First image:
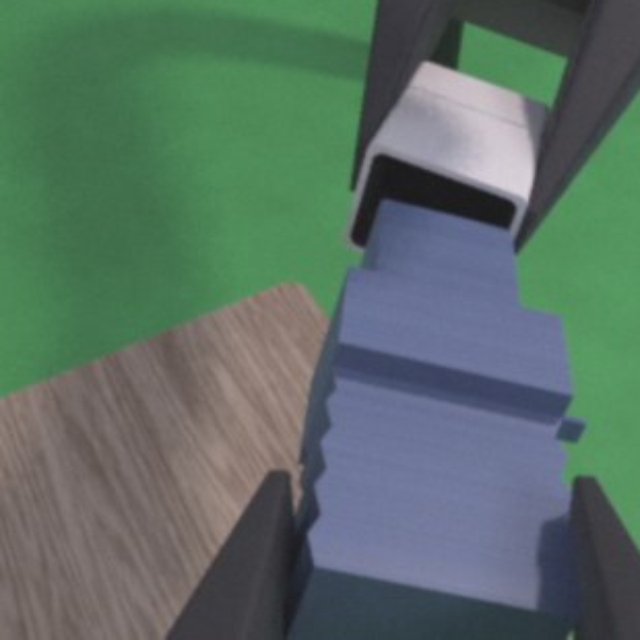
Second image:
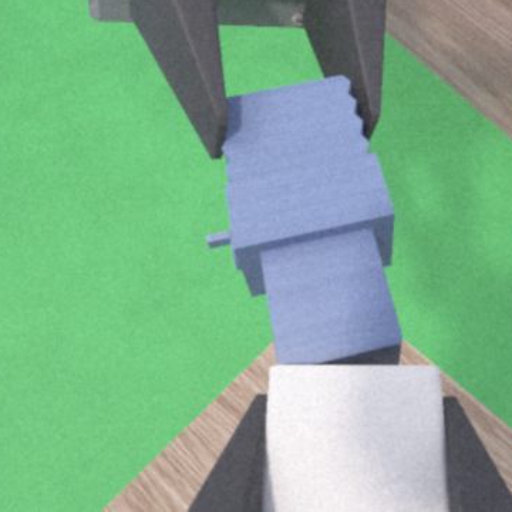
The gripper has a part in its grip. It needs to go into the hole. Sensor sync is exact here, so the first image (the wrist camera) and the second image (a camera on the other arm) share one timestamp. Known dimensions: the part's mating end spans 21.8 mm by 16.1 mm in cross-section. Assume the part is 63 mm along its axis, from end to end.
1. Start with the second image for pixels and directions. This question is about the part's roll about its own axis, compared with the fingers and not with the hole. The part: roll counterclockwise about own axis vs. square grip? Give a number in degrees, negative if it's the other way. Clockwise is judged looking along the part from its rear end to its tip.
-16
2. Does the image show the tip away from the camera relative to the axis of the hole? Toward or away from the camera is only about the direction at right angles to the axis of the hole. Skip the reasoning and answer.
Yes
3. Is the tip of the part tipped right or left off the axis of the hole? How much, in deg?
Right, 13°
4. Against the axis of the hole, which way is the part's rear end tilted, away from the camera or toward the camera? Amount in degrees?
Away, 2°
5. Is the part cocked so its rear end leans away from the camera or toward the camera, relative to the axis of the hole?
Away
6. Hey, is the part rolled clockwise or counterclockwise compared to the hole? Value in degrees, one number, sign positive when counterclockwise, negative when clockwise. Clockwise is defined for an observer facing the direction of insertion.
-1
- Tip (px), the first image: (433, 250)
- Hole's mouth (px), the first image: (430, 223)
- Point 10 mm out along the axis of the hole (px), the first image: (417, 256)
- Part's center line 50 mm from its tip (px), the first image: (430, 522)
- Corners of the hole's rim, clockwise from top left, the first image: (374, 149), (520, 203), (485, 294), (347, 242)
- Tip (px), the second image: (343, 370)
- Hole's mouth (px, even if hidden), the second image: (354, 382)
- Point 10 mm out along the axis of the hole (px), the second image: (354, 324)
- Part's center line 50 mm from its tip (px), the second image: (294, 148)
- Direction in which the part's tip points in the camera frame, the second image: [0.22, 0.78, -0.59]
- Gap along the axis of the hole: 2.7 mm
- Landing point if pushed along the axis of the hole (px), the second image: (343, 386)
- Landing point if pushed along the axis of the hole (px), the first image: (436, 241)
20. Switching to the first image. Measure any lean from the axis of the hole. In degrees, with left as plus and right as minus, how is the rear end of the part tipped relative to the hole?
-13°
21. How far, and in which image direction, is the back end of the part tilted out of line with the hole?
13° to the right
